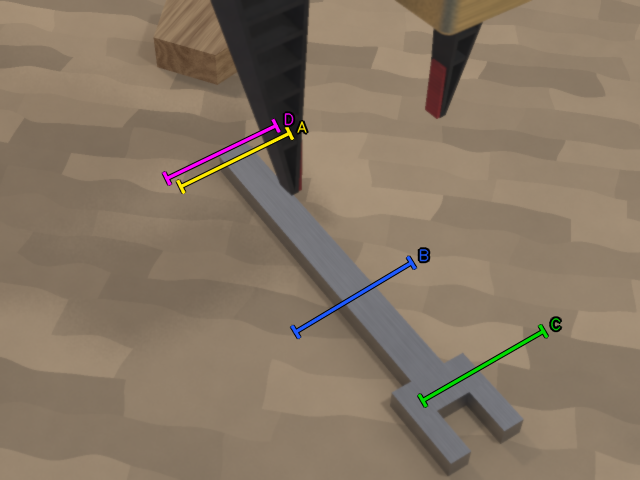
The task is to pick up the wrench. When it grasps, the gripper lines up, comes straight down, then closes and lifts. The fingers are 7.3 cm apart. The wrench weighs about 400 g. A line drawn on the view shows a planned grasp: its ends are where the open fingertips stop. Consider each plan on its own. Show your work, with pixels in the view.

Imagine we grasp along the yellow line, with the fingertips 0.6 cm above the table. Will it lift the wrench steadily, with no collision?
Open fingertips: (180, 186) and (289, 133)
Way in: clear.
The fingers overlap it by 0.5 cm from their tips.
Width at the pads: 1.8 cm
Once gripped, the pads press on it head-on.
Weight: about 400 g
Center of mass: (354, 296), 11.5 cm horizontally from the middle of where it's gripped
That's more twist than the pads can resist.
Answer: No.

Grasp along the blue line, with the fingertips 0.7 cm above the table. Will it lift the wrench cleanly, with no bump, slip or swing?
Open fingertips: (295, 331) and (411, 262)
Way in: clear.
The fingers overlap it by 0.4 cm from their tips.
Width at the pads: 1.8 cm
Once gripped, the pads press on it about 5° from head-on.
Weight: about 400 g
Center of mass: (354, 296), 0.1 cm horizontally from the middle of where it's gripped
The pads can hold that.
Answer: Yes
